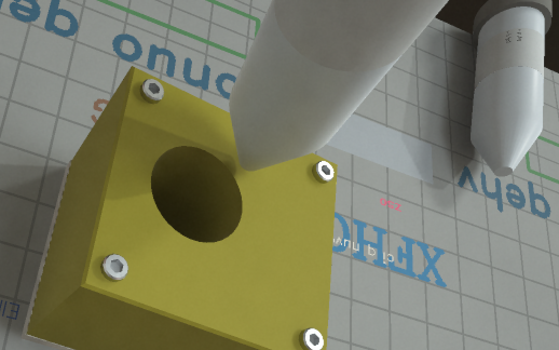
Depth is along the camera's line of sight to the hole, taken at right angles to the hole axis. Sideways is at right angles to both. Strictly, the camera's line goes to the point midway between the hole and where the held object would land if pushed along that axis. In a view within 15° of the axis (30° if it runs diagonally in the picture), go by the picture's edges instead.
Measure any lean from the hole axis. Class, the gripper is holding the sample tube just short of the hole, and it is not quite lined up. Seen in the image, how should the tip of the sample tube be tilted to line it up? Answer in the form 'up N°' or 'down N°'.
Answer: up 12°

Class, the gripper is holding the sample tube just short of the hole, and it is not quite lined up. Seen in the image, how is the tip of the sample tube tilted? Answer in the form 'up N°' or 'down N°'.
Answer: down 12°

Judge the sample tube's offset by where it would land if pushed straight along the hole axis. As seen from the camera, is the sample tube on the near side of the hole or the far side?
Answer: far

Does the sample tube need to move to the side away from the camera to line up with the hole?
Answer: No

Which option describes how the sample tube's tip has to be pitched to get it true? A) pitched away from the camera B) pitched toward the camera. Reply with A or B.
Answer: B

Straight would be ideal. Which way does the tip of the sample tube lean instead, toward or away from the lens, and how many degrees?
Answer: Away from the lens, 16°

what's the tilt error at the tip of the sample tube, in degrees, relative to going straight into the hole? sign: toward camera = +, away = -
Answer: -16°
